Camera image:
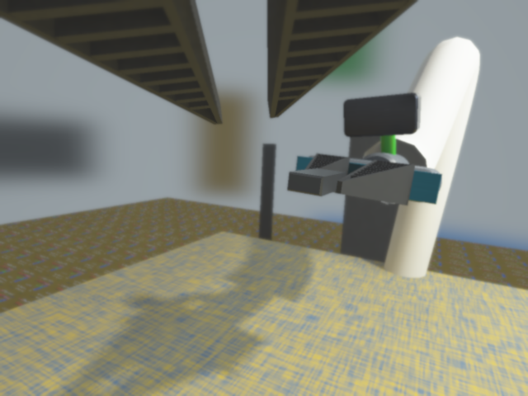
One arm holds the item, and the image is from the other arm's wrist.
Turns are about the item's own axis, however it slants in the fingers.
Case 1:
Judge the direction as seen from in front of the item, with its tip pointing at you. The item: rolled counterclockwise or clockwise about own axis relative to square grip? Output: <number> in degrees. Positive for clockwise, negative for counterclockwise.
0
